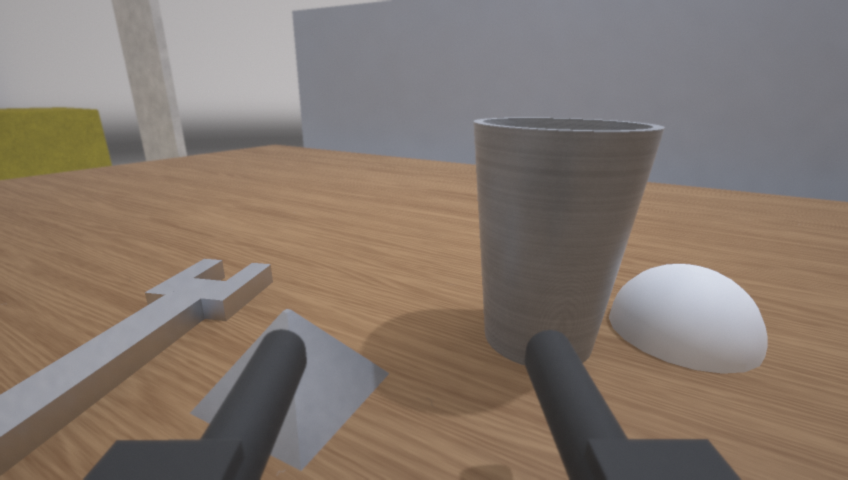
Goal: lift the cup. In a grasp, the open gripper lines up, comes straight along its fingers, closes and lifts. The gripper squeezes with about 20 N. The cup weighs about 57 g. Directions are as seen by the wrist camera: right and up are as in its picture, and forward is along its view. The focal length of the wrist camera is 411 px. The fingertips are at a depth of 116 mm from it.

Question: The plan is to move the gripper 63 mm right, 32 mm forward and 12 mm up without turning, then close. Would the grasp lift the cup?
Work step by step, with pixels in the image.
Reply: Open fingertips: (508, 295) and (677, 295)
Their height above the table: 37 mm
Way in: clear.
Between the pads: nothing. They close 2 mm short of it.
Answer: No

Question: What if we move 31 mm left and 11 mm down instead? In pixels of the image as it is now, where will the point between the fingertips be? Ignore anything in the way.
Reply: (305, 390)

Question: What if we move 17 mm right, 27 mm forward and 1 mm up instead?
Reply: (466, 328)

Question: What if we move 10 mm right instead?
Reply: (452, 352)

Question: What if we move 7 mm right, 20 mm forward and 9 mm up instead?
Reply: (437, 307)

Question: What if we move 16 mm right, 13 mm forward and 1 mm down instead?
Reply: (468, 342)

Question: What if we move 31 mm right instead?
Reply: (527, 352)
